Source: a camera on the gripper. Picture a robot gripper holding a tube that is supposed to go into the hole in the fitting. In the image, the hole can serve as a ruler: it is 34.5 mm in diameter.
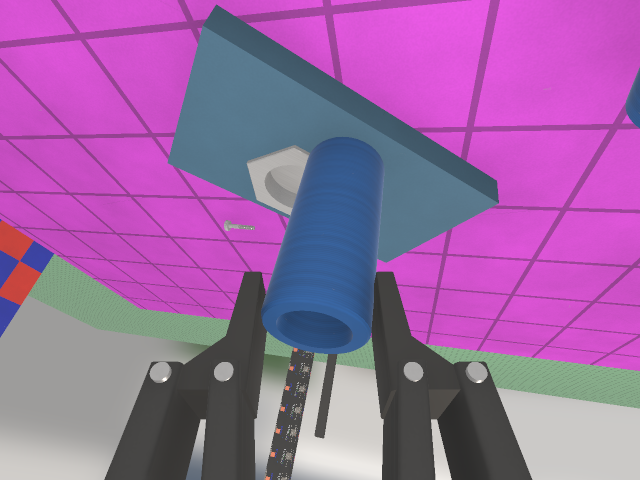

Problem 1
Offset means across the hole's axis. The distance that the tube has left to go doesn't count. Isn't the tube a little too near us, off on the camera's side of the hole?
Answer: Yes

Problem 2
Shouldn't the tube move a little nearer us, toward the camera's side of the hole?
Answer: No

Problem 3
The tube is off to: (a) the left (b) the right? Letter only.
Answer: b

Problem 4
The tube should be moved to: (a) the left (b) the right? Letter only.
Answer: a

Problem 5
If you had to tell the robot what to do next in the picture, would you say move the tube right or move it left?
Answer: I'd say move it left.

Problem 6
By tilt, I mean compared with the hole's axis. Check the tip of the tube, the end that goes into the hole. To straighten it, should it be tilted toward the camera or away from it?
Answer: Toward the camera
